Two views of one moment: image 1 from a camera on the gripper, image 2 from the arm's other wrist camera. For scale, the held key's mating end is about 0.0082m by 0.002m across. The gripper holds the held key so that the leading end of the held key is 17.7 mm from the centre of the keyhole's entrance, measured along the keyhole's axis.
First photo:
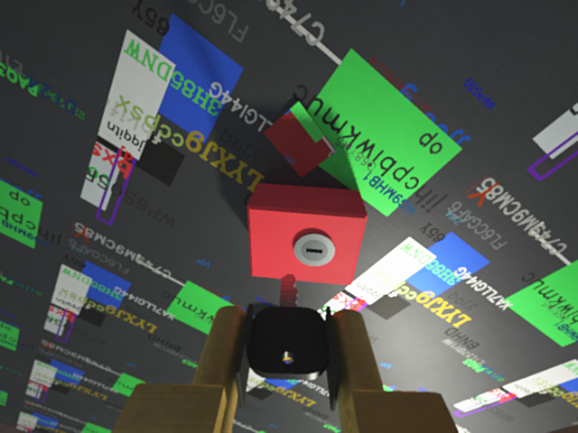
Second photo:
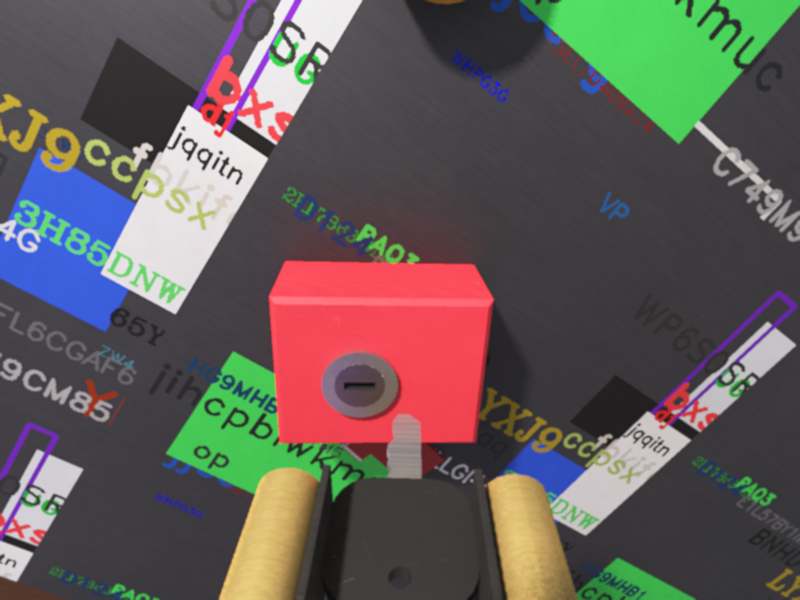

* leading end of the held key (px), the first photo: (290, 275)
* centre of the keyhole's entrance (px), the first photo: (314, 250)
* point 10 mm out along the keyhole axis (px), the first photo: (314, 263)
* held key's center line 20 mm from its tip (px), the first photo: (289, 307)
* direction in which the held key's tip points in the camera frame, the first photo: [0.02, -0.46, 0.89]
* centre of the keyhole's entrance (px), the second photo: (359, 386)
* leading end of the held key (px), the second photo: (403, 417)
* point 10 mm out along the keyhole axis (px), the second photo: (359, 407)
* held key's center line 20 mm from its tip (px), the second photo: (402, 479)
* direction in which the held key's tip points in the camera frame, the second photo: [0.02, -0.46, 0.89]
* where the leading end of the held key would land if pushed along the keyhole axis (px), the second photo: (399, 378)
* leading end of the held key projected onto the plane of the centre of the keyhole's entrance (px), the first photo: (293, 252)
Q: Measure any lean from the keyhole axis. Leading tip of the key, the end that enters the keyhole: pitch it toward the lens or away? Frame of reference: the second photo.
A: Away
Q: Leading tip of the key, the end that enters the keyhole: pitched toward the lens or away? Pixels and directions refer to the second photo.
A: Toward the lens
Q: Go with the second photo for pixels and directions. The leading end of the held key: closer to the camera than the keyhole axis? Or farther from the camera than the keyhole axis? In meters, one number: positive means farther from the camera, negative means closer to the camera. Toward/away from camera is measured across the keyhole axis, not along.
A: -0.0019
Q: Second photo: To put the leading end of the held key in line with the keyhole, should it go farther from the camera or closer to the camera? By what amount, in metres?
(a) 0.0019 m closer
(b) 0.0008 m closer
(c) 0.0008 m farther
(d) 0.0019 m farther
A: d
